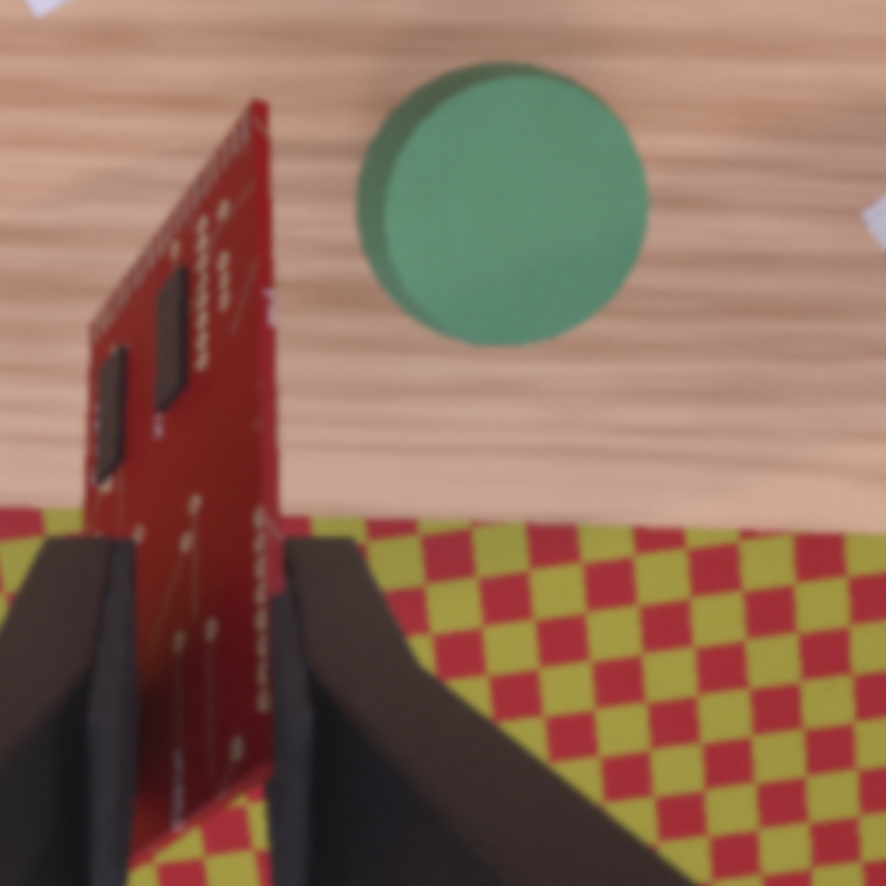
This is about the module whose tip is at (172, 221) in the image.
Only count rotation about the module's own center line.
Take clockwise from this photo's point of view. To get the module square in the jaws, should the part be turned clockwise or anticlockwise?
anticlockwise
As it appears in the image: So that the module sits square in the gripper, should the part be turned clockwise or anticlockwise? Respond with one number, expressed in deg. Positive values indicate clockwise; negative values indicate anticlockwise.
-26.2
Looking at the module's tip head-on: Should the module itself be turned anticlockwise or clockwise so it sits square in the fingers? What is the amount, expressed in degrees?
clockwise, 26.2 degrees
